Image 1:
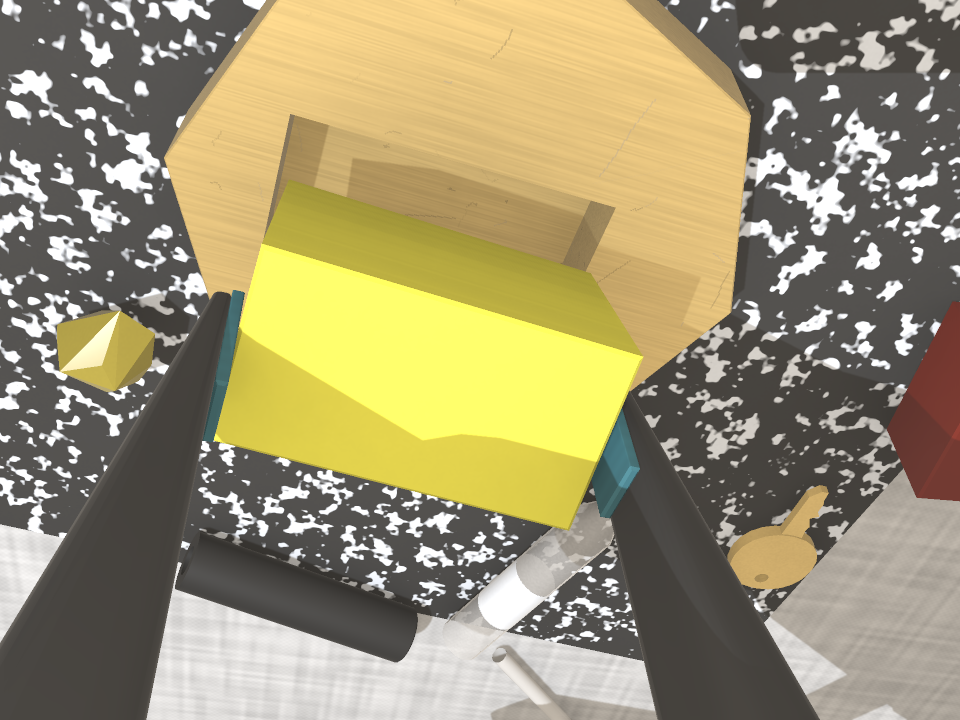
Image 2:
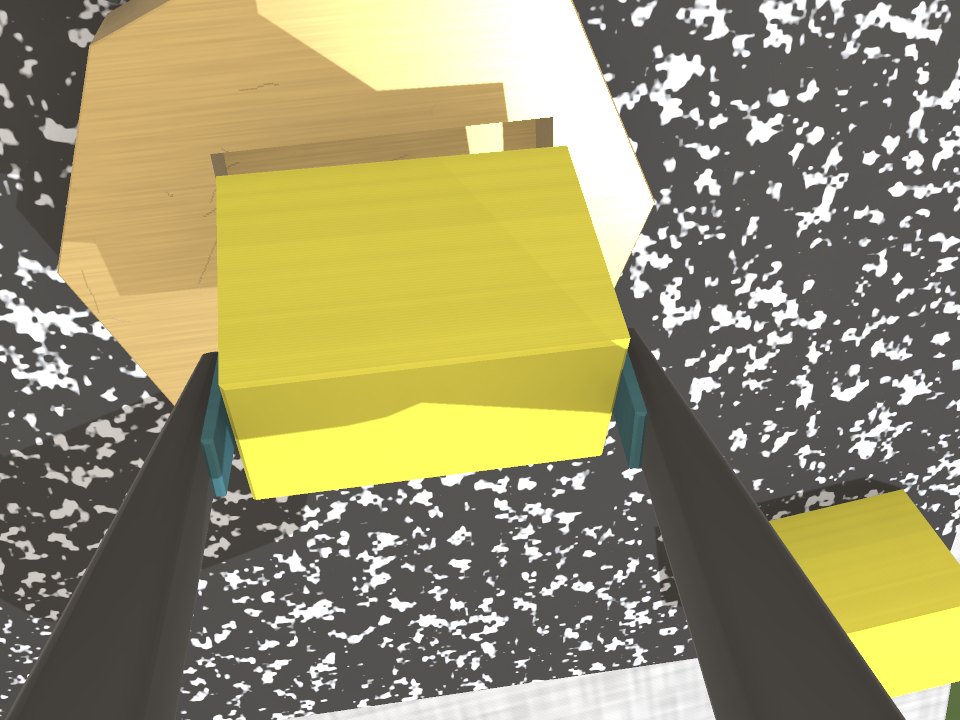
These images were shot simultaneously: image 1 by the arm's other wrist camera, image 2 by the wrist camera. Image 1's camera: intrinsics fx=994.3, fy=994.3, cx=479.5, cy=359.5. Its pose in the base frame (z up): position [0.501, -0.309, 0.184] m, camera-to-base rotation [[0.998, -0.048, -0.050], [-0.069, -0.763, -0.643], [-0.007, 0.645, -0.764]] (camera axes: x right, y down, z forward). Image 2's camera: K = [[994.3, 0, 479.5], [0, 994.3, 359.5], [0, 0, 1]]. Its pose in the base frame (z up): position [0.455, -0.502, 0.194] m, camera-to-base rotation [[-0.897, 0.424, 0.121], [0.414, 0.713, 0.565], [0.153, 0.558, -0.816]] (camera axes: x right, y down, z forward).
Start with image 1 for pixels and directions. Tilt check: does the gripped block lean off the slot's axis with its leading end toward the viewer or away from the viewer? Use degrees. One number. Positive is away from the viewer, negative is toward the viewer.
18
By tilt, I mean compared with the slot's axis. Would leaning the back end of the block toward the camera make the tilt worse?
Yes
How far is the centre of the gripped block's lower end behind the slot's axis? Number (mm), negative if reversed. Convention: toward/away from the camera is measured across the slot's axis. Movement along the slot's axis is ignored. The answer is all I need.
6.1
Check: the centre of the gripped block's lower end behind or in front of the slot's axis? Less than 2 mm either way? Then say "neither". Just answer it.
Behind
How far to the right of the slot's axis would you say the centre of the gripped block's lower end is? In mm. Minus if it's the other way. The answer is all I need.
-1.5
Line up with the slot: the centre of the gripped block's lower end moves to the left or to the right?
Right
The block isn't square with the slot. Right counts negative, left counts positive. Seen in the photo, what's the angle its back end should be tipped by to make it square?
3°
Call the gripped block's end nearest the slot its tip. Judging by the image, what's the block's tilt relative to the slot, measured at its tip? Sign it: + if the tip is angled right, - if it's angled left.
-3°
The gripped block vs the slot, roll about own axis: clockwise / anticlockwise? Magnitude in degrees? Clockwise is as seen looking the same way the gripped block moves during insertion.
Clockwise, 2°
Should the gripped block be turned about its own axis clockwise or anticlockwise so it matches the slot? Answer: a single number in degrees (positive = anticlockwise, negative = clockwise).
2
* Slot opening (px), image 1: [431, 240]
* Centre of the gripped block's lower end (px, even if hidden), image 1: [418, 304]
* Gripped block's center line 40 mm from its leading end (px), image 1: [426, 388]
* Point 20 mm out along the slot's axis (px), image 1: [426, 300]
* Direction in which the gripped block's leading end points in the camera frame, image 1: [-0.09, -0.38, 0.92]
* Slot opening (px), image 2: [394, 224]
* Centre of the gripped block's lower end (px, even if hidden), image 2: [398, 226]
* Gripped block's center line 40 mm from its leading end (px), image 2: [427, 404]
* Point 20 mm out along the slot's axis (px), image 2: [403, 273]
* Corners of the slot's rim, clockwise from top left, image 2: [210, 154], [553, 116], [554, 285], [247, 323]
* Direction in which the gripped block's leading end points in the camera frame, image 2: [-0.17, -0.79, 0.59]
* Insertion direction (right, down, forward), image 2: [-0.15, -0.56, 0.82]
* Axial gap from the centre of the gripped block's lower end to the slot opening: 13.4 mm
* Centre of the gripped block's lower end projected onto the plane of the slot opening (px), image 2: [392, 195]
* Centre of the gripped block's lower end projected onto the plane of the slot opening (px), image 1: [422, 265]
